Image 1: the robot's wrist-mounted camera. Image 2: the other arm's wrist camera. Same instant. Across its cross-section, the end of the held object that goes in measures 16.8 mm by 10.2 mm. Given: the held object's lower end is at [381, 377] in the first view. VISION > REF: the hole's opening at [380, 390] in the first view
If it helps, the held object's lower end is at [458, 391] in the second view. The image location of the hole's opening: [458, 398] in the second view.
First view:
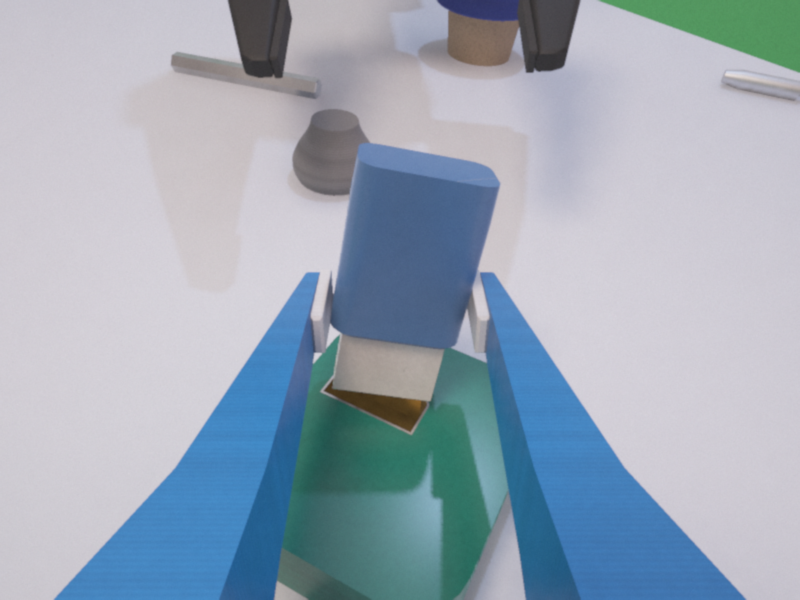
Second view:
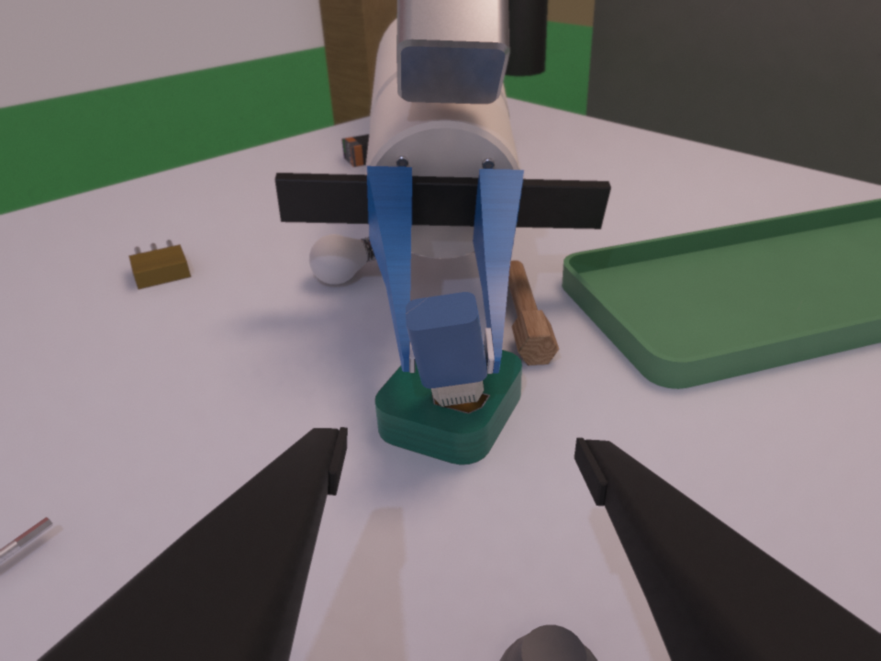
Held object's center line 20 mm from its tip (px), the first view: [403, 278]
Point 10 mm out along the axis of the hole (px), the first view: [383, 352]
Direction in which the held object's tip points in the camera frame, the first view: [-0.19, 0.86, 0.46]
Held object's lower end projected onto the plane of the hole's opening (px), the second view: [458, 399]
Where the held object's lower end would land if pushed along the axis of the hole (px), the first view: [380, 389]

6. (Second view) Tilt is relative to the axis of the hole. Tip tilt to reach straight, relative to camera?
14° toward the camera.

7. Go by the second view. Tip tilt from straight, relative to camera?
14° away from the camera.

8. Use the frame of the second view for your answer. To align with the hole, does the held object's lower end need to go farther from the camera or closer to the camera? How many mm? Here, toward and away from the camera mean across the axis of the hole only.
0 mm

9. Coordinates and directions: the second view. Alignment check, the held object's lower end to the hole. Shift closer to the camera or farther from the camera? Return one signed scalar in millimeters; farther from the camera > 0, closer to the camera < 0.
0

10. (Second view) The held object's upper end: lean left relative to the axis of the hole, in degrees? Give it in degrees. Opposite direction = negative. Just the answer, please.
6

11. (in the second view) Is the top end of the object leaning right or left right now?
Left

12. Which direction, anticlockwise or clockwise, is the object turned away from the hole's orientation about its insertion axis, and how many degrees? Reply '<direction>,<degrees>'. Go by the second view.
anticlockwise,27

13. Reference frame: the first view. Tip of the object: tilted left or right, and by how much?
Left by 6°
